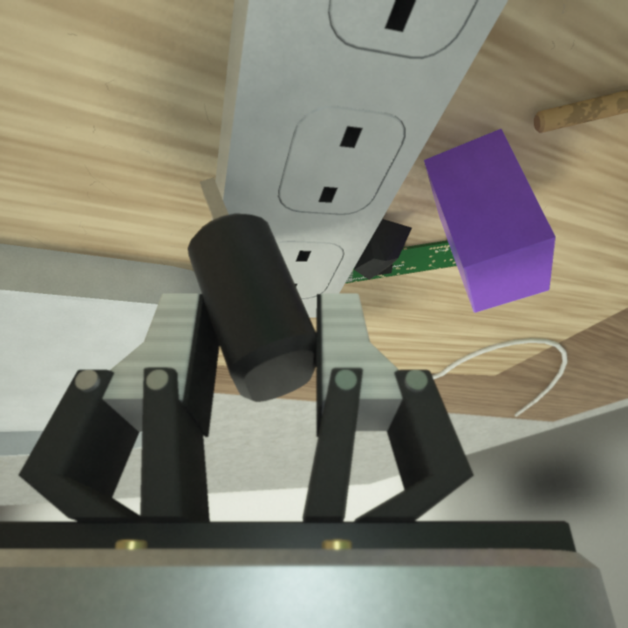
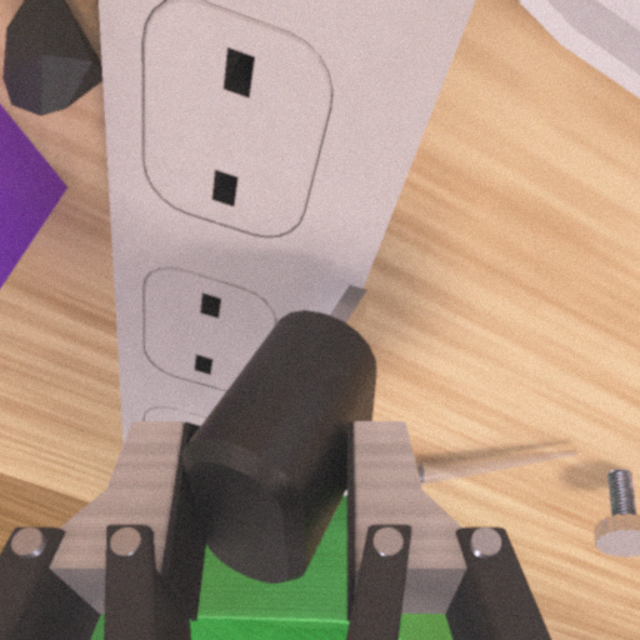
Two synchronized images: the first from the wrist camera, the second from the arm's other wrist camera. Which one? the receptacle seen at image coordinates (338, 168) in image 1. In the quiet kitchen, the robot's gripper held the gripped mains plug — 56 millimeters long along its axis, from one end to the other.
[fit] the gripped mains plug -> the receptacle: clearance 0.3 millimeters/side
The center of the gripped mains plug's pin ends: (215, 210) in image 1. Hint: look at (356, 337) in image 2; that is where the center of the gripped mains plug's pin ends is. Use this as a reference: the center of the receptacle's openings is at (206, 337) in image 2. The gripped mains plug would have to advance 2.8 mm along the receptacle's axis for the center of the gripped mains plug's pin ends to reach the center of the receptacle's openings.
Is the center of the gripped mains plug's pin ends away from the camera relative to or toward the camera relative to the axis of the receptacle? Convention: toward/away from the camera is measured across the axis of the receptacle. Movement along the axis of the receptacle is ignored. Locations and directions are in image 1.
Away
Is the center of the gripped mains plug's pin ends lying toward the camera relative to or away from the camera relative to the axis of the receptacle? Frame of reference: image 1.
Away
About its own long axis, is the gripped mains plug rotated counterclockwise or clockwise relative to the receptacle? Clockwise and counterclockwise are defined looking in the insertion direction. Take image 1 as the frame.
Counterclockwise
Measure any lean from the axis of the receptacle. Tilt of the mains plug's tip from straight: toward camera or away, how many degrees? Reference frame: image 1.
Toward, 5°
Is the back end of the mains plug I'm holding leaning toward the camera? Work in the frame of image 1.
No.
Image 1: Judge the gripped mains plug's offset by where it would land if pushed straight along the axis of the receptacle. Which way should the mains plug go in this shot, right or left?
It should go right.
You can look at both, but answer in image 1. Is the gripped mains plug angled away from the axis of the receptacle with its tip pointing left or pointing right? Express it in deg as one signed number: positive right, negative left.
-14
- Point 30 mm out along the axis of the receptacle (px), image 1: (358, 251)
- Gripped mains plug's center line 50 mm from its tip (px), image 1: (273, 359)
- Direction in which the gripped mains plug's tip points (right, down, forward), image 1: [-0.38, -0.85, 0.36]
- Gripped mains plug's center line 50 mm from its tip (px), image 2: (255, 505)
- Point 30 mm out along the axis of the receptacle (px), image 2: (170, 434)
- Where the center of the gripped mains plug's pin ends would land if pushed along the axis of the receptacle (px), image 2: (358, 328)
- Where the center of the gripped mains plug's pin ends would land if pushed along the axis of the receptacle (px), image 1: (214, 202)
